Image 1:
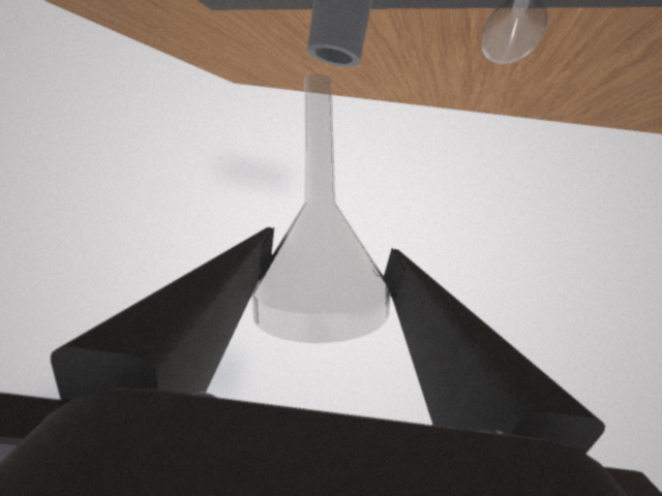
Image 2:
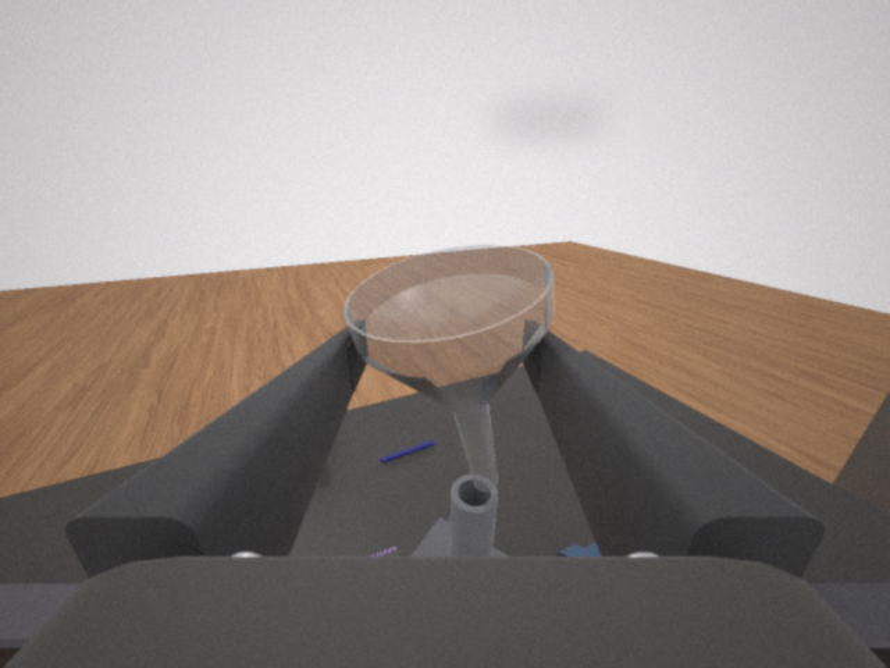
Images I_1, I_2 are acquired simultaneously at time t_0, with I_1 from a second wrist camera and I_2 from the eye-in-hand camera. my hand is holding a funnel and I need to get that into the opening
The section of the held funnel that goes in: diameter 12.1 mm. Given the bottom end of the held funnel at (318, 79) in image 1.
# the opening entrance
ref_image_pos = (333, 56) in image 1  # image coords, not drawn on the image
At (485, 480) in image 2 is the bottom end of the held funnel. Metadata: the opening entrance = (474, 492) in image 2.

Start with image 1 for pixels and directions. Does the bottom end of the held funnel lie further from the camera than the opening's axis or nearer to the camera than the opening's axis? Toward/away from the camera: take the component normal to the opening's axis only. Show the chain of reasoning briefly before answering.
Image 1: tip at (318, 79), opening at (333, 56)
Image 2: tip at (485, 480), opening at (474, 492)
Let g be the gap along the axis, d the offset away from image 1's camera, and s the offset to the right in image 1
s ≈ -4.1 mm
In image 1 it looks 7.8 mm out along the axis: 0.96 g + 0.28 d + 0.01 s = 7.8
In image 2 it looks 4.6 mm out along the axis: 0.67 g + 0.74 d - 0.05 s = 4.6
Solving: g = 8.7 mm, d = -2.0 mm
Final answer: Nearer

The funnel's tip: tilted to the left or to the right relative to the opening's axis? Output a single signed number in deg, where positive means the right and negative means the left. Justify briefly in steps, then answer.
Tip at (318, 79)
50 mm back along its center line: (320, 220)
If it were straight, that would be at (296, 215)
The difference has a component of 23.5 px to the right
At about 2.49 px/mm, that's 23.5 / 2.49 = 9.4 mm
Its tail end leans asin(9.4 / 50) = 11° that way, so its tip points to the left
Final answer: -11

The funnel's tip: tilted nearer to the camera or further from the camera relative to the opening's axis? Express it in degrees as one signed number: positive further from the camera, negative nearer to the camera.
9

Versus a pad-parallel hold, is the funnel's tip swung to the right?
No

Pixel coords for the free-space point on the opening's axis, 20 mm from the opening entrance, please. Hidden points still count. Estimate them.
(323, 117)

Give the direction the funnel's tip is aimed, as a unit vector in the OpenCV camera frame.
[-0.01, -0.98, -0.19]

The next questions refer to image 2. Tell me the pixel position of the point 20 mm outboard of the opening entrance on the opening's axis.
(476, 454)

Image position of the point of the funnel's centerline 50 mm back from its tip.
(466, 385)

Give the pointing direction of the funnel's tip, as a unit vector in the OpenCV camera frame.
[0.19, 0.83, 0.53]

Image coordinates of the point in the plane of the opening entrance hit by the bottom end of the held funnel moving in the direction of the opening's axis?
(484, 496)

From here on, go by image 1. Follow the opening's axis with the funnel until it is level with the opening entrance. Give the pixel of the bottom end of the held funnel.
(322, 51)

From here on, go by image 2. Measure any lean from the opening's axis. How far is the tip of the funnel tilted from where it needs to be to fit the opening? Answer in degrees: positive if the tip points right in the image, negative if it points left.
+10°
